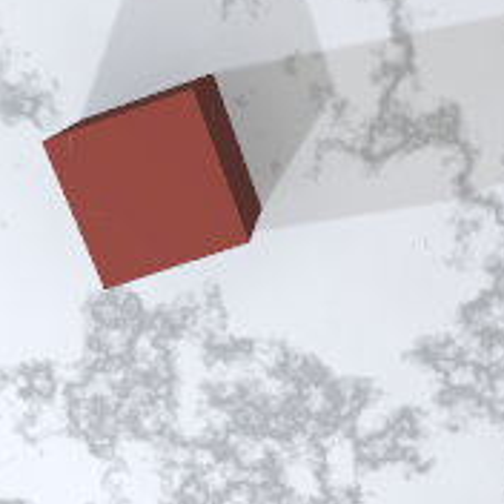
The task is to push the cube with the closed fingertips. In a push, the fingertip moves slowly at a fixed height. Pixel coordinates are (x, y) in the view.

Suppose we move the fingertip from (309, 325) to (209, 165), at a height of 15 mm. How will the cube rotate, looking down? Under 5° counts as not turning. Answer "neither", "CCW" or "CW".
CCW
